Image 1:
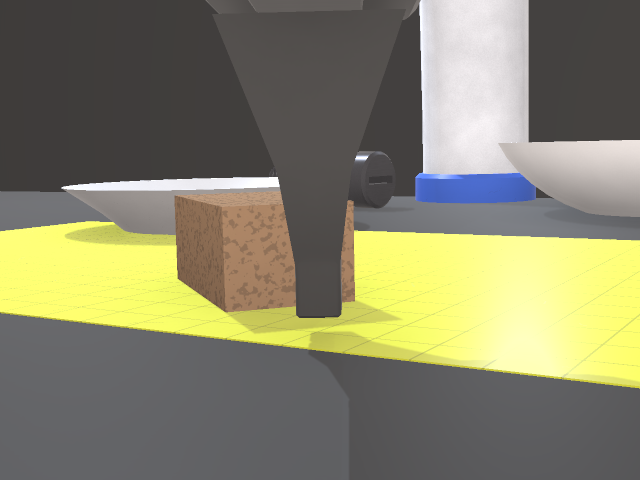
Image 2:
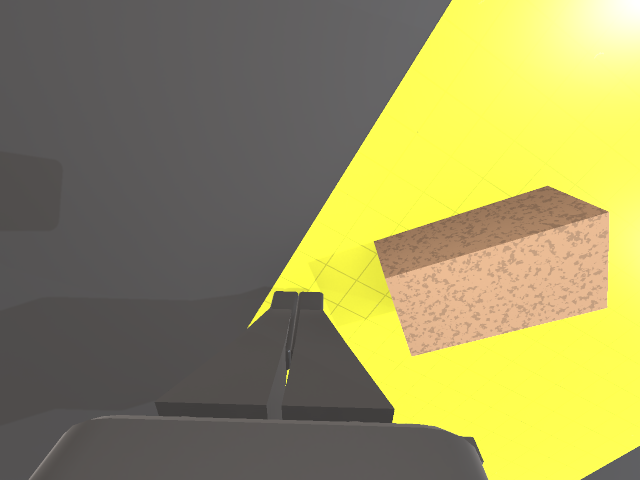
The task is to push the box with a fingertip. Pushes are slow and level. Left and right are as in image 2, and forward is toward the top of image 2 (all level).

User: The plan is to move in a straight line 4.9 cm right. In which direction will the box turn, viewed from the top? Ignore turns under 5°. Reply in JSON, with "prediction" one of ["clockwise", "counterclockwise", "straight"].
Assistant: {"prediction": "counterclockwise"}

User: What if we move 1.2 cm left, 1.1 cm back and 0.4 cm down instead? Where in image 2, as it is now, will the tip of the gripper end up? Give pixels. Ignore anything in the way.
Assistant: (273, 315)

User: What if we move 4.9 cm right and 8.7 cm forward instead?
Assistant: (456, 64)
